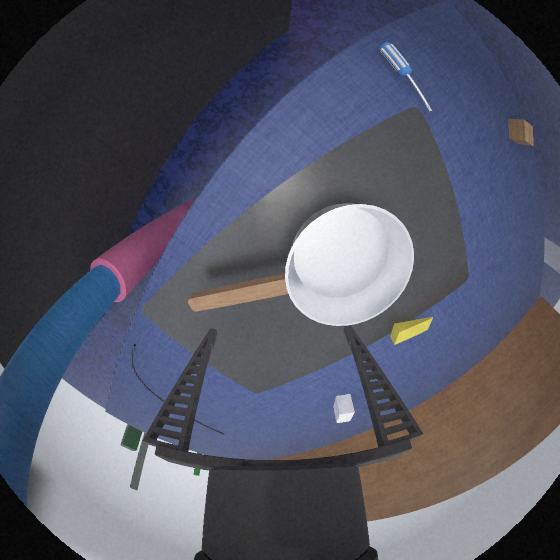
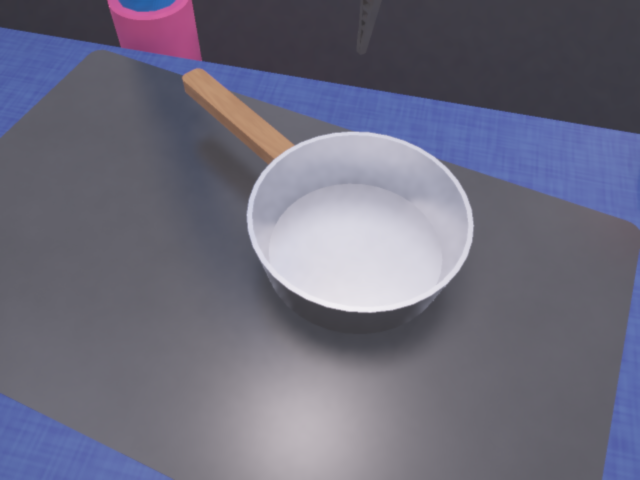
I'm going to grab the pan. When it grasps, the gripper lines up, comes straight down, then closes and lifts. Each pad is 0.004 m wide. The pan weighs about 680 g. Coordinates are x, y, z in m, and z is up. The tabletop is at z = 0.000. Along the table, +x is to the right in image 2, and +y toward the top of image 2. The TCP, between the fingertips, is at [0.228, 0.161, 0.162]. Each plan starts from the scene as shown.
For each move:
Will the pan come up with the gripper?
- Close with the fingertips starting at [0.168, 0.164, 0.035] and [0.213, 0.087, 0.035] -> No.
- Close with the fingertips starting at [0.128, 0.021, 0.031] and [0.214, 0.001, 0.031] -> No.
